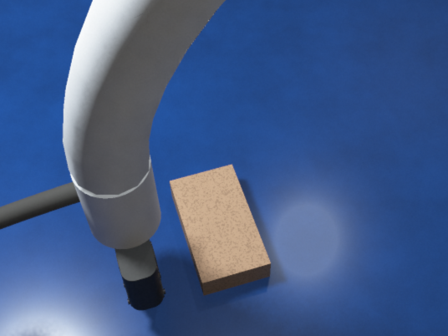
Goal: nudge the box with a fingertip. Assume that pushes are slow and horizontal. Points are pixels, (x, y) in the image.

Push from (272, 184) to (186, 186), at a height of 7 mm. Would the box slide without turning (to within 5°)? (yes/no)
no
